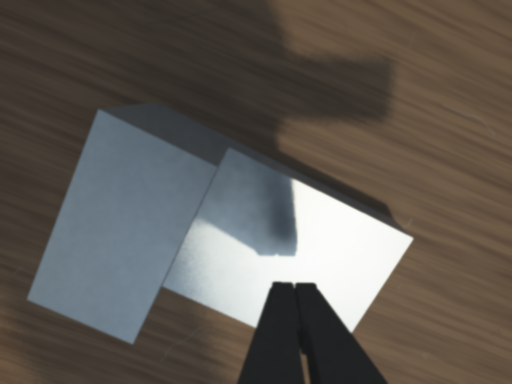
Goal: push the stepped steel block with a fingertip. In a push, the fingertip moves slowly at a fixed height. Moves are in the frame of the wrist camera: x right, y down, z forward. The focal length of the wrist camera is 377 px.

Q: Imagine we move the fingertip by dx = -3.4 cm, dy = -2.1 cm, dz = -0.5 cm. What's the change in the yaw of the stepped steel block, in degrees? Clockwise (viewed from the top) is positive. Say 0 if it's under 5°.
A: 0
